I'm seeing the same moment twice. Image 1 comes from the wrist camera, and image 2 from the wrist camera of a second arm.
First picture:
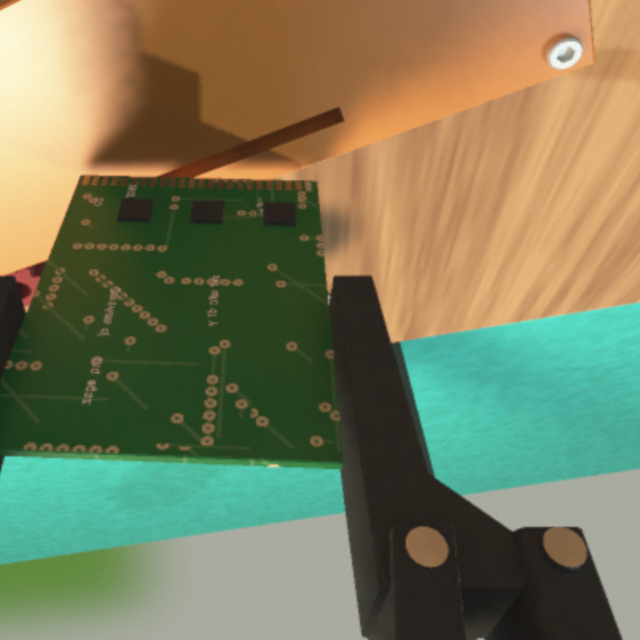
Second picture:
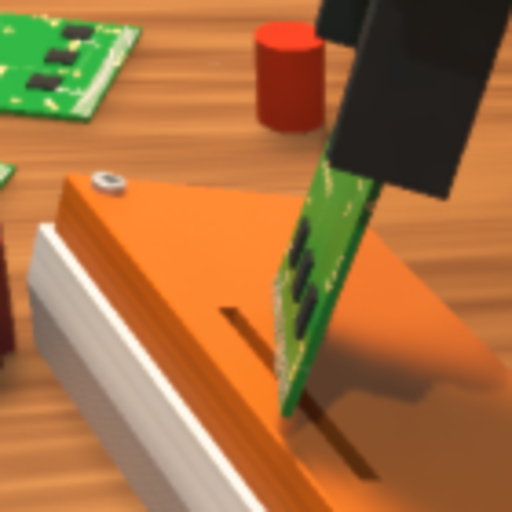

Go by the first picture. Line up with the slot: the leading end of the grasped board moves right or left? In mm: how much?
right, 5 mm

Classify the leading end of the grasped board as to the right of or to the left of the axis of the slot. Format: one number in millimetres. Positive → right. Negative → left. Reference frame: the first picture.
-5

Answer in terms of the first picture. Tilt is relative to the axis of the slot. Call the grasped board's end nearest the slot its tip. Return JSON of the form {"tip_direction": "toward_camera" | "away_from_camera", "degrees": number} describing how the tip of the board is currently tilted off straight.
{"tip_direction": "away_from_camera", "degrees": 5}

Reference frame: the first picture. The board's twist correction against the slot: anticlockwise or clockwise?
The twist correction is anticlockwise.

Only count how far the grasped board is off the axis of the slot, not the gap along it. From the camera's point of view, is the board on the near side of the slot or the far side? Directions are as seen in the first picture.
The far side.

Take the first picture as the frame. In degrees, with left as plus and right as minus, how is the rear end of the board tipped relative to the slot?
+3°

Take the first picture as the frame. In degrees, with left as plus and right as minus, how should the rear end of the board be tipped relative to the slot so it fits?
-3°
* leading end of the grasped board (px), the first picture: (198, 180)
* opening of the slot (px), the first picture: (224, 158)
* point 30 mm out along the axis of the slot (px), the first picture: (223, 256)
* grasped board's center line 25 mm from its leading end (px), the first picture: (187, 254)
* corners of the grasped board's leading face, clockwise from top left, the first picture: (83, 174), (314, 180), (314, 186), (84, 180)
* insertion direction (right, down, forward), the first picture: [0.00, -0.72, 0.70]
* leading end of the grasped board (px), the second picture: (279, 348)
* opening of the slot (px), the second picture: (294, 389)
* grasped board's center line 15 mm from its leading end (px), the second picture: (314, 261)
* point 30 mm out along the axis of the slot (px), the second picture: (348, 209)
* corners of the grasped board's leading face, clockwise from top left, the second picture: (271, 288), (280, 291), (289, 418), (278, 415)
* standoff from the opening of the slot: 3 mm
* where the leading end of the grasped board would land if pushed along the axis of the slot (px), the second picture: (274, 368)
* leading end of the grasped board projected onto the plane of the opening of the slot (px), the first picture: (198, 170)

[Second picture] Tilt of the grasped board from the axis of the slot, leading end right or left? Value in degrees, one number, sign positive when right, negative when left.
-5

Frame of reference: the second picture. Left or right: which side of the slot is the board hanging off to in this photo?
left
